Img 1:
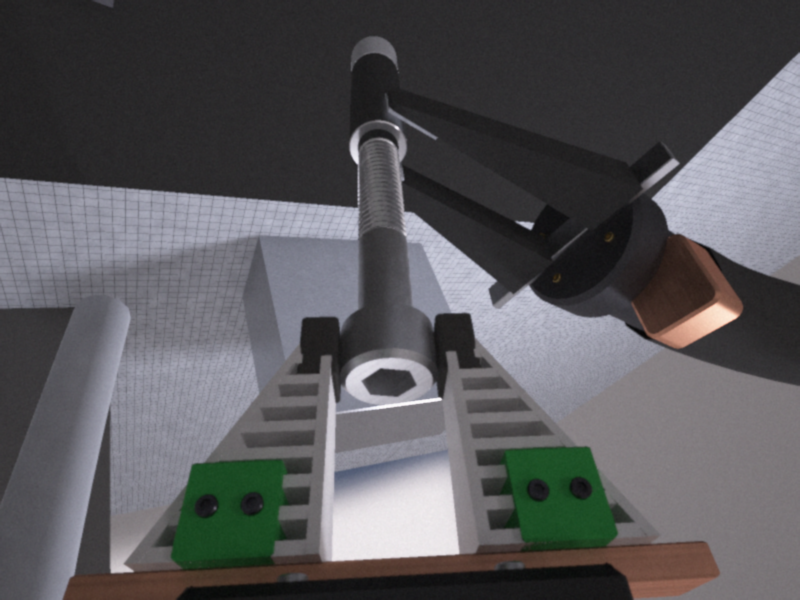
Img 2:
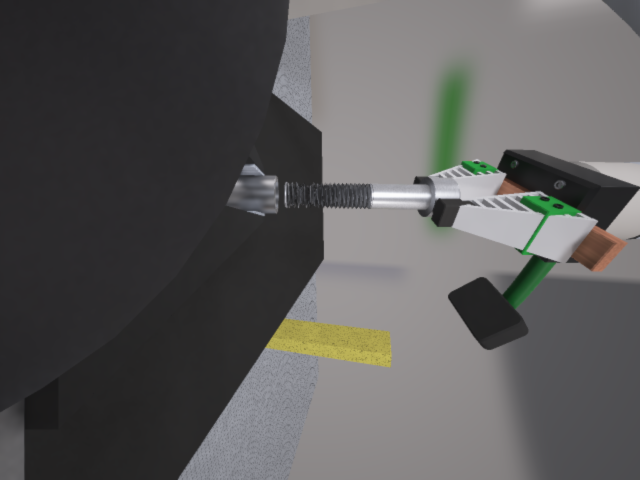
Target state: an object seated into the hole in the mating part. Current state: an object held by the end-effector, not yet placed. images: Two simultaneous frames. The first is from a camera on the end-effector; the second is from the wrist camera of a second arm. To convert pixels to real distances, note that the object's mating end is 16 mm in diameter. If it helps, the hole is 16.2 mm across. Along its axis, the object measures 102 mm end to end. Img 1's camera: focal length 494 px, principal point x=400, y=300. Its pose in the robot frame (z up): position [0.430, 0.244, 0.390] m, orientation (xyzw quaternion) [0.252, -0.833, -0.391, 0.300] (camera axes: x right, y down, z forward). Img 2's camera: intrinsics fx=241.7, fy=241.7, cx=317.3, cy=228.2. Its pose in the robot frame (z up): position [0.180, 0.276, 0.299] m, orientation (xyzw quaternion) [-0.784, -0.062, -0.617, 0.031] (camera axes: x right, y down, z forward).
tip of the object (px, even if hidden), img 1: x=378, y=155
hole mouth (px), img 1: x=378, y=148
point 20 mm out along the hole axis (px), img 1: x=379, y=177
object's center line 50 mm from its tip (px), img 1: x=382, y=241
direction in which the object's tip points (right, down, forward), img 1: [-0.06, -0.75, 0.66]
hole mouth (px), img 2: x=276, y=194
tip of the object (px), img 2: x=285, y=195
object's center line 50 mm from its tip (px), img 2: x=366, y=196
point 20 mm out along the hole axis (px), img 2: x=310, y=195
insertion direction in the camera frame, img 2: [-1.00, -0.01, -0.05]
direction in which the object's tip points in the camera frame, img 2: [-1.00, -0.01, -0.05]
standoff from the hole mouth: 5.1 mm
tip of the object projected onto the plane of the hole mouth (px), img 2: x=276, y=194
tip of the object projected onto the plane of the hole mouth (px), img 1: x=378, y=148
